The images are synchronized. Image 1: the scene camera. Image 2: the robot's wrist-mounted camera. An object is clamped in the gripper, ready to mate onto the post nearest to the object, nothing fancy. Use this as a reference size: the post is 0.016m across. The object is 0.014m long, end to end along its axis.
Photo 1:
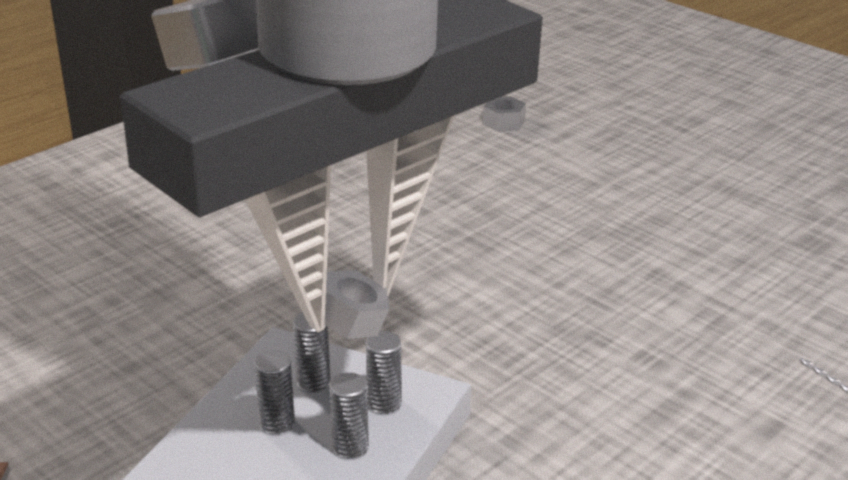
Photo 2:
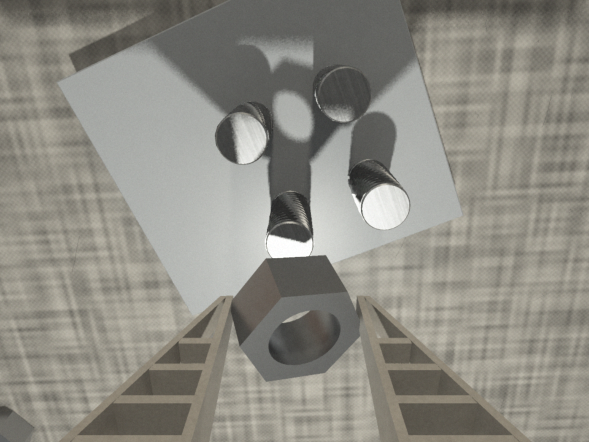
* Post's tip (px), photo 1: [348, 383]
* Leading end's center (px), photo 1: [345, 317]
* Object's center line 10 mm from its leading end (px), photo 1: [354, 297]
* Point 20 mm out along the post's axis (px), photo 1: [346, 343]
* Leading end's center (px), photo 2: [288, 297]
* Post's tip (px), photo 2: [289, 244]
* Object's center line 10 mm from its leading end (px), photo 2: [300, 327]
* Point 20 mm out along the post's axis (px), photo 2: [288, 273]
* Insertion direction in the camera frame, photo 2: [0.00, -0.35, 0.94]
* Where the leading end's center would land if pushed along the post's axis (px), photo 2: [289, 244]
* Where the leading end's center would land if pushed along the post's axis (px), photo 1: [348, 383]
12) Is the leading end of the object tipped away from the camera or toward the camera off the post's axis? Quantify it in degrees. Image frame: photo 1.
Toward, 1 degree
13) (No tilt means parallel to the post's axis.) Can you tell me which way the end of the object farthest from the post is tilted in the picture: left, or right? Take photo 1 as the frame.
Right
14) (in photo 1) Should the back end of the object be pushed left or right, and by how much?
Left, 21°
